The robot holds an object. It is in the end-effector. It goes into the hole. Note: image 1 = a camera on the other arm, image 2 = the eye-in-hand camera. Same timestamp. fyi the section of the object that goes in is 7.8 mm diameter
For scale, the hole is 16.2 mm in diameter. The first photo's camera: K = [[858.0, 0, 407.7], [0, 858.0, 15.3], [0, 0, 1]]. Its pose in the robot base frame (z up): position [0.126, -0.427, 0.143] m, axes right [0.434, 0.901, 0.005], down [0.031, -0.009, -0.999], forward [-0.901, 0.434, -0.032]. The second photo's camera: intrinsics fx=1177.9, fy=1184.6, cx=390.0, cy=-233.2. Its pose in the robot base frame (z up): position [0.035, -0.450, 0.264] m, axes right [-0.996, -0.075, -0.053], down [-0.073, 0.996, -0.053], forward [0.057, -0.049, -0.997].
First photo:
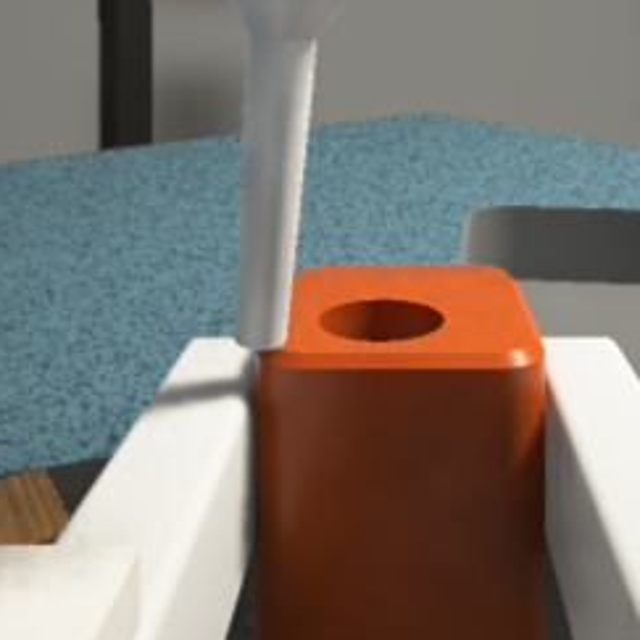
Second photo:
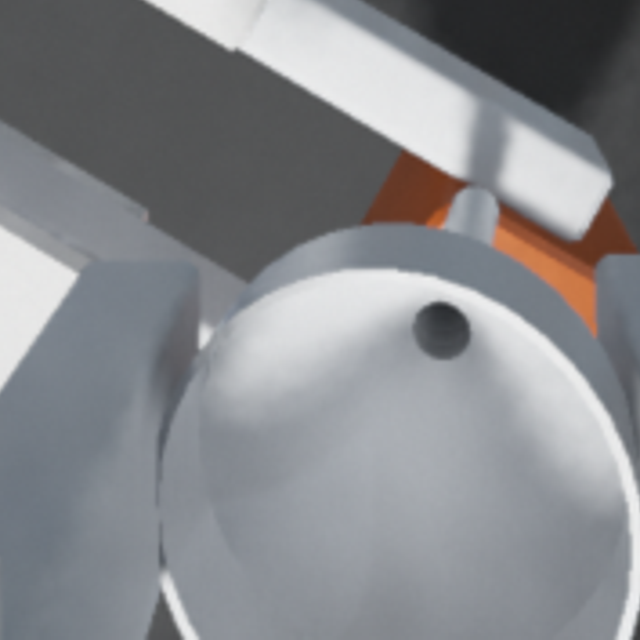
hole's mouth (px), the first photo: (381, 319)
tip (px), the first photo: (259, 337)
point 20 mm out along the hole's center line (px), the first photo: (381, 162)
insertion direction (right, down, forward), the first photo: [0.00, 1.00, -0.02]
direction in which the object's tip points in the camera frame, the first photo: [-0.09, 0.99, 0.12]
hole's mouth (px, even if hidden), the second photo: (476, 331)
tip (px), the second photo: (475, 210)
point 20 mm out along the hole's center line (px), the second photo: (487, 406)
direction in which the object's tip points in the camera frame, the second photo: [0.17, 0.02, 0.99]
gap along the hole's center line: 1 mm
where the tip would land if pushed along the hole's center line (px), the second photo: (475, 208)
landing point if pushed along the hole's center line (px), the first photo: (259, 342)

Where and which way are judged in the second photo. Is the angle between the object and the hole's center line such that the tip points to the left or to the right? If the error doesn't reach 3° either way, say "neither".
right

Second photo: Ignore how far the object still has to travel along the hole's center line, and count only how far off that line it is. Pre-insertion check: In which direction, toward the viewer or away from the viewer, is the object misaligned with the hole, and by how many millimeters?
Toward the viewer, 16 mm

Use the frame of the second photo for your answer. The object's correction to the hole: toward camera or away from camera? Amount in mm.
Away from camera, 16 mm.
